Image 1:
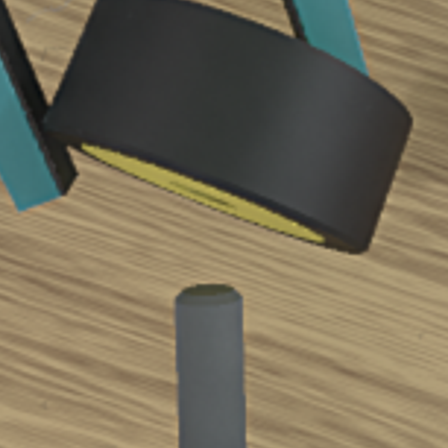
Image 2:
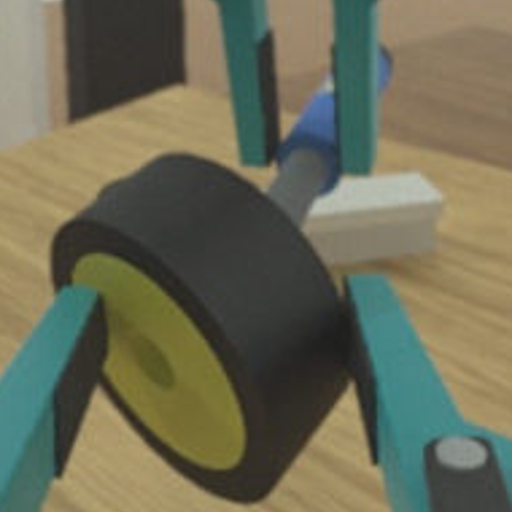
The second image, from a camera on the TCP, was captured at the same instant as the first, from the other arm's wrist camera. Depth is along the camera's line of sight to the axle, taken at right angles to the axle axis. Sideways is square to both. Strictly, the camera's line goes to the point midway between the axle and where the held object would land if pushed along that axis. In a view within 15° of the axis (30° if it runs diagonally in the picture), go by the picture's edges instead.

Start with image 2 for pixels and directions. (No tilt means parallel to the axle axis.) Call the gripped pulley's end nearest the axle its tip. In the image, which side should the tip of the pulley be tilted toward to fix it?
Left

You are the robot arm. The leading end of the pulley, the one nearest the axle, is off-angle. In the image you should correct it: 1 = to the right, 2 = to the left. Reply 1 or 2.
2

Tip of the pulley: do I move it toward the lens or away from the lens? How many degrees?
Away from the lens, 22°

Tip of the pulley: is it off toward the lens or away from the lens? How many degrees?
Toward the lens, 22°

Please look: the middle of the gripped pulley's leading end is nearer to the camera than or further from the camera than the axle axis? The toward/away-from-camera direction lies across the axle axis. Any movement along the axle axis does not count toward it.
Nearer

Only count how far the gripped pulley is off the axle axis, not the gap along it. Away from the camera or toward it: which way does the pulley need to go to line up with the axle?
away
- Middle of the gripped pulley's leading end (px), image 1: (203, 195)
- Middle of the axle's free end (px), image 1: (208, 289)
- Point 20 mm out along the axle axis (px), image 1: (203, 149)
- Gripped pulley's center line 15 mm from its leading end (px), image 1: (242, 97)
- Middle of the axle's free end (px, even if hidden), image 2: (261, 246)
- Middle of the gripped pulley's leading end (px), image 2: (235, 277)
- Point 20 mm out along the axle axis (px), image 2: (222, 312)
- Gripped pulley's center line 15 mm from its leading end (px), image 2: (171, 341)
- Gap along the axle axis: 13.8 mm
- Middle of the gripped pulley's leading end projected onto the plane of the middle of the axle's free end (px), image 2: (261, 235)
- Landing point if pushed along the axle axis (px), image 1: (206, 293)

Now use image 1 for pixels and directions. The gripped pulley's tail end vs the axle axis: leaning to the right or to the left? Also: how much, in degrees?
Right, 23 degrees
